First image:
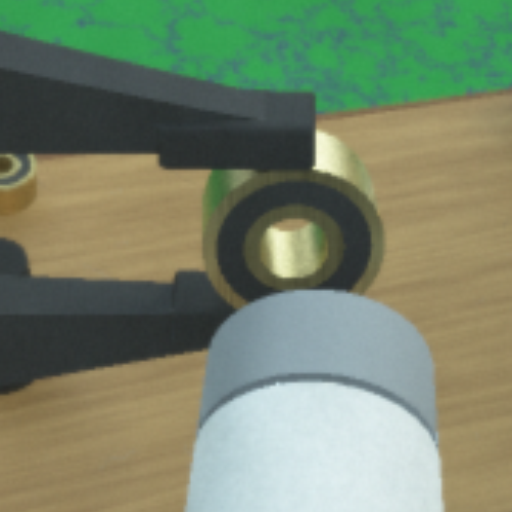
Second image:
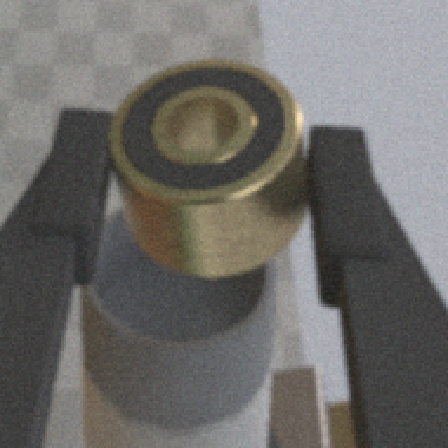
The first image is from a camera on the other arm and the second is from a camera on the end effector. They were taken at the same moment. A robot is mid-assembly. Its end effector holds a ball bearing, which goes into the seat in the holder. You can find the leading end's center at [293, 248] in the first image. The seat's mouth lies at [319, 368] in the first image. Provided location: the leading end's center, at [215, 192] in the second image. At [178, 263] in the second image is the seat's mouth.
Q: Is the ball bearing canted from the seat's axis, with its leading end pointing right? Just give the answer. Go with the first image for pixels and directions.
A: Yes

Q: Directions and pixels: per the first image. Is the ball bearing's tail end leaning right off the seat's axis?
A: No

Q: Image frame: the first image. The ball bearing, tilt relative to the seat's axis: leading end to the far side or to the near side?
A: Near side

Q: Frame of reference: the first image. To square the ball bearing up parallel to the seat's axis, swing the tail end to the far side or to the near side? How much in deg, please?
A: 9.9 deg to the near side

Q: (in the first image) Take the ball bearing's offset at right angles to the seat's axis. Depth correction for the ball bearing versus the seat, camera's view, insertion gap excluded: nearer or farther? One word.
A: farther

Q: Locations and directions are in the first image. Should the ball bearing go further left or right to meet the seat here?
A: right
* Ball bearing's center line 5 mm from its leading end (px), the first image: [290, 224]
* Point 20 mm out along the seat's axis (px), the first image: [324, 234]
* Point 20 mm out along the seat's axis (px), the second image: [181, 115]
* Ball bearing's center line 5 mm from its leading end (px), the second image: [208, 157]
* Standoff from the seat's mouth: 13 mm
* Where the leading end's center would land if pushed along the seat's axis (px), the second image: [211, 289]
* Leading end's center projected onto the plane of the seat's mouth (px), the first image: [287, 339]
